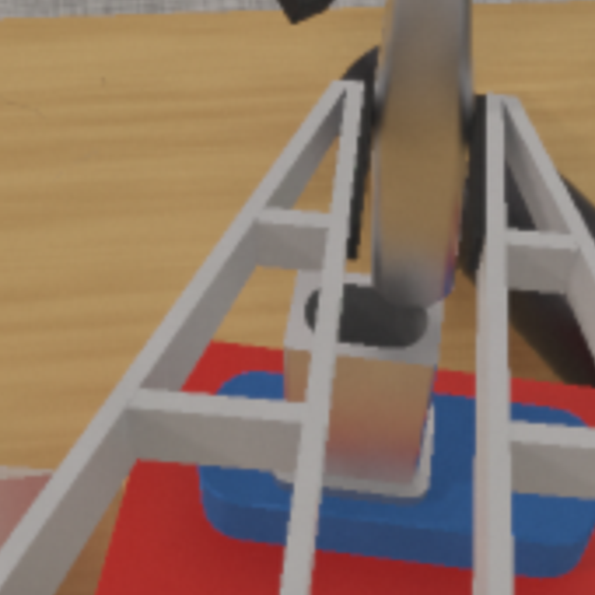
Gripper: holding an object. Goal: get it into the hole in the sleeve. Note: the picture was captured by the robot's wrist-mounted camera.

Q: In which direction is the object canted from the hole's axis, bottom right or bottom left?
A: Right

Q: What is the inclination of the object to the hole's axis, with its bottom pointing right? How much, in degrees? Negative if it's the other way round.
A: +3

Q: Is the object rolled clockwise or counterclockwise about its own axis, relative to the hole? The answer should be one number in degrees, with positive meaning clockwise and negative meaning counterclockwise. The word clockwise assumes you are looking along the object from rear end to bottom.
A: -2

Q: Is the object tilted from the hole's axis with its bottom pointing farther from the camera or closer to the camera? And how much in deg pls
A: 1° farther

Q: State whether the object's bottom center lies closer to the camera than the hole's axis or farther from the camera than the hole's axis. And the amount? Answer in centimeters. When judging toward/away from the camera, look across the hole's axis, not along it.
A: 0.23 cm farther

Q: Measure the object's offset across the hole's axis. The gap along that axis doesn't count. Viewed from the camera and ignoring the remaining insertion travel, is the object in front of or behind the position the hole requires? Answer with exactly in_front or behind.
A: behind

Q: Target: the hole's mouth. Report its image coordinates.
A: (366, 315)

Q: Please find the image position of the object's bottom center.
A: (411, 298)

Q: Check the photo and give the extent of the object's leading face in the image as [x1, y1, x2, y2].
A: [386, 290, 435, 307]

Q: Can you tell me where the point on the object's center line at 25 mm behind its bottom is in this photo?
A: (418, 187)

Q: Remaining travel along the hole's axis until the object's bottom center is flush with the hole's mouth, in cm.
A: 0.18 cm

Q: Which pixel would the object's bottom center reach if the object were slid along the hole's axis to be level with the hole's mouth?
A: (410, 306)

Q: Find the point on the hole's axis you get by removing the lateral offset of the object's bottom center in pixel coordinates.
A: (366, 307)
